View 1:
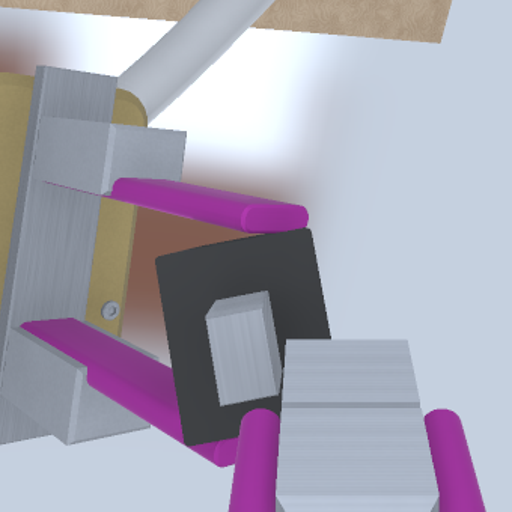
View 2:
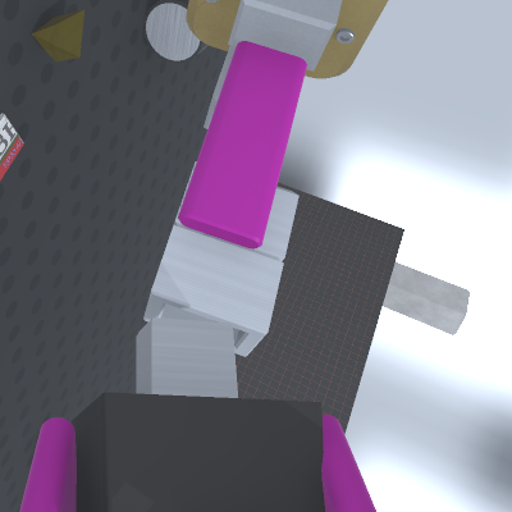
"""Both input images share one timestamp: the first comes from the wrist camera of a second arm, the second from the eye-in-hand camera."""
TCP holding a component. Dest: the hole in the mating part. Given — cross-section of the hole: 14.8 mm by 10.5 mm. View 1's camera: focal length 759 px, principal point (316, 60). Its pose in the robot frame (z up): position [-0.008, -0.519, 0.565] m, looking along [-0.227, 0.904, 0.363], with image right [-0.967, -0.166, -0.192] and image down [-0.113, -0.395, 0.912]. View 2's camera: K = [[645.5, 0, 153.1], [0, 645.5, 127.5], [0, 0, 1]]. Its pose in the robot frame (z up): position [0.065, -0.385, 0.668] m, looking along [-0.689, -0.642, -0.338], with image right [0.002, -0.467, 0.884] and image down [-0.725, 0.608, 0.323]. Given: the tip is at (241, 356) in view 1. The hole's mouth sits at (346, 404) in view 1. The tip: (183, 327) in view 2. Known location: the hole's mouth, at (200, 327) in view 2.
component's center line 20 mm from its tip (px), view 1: (252, 324)
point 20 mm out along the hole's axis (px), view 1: (341, 326)
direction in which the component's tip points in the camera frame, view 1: [0.00, -0.11, -0.99]
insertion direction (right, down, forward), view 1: [0.00, 0.21, -0.98]
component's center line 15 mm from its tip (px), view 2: (187, 432)
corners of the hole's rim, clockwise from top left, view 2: (165, 304), (246, 333), (234, 348), (159, 321)
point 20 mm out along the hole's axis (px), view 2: (167, 442)
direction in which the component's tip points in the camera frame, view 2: [-0.01, -0.84, 0.54]
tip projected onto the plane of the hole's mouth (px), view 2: (194, 293)
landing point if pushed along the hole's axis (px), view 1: (237, 382)
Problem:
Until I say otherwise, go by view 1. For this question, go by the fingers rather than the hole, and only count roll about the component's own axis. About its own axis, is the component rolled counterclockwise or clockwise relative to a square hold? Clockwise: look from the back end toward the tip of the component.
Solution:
clockwise
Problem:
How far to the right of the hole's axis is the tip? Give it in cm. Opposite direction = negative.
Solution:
-1.54
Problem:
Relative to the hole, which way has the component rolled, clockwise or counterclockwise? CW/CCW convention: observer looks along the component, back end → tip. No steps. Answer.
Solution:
clockwise
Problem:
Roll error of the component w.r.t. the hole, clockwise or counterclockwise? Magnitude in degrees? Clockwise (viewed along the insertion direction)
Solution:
clockwise, 11°
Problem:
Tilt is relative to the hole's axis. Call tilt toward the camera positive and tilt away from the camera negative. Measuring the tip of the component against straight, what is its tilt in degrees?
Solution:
+19°
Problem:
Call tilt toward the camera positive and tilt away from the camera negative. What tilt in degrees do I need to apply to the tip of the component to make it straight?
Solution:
-19°
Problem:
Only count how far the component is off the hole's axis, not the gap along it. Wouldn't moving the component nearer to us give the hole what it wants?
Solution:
No
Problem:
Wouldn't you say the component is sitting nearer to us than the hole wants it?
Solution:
Yes
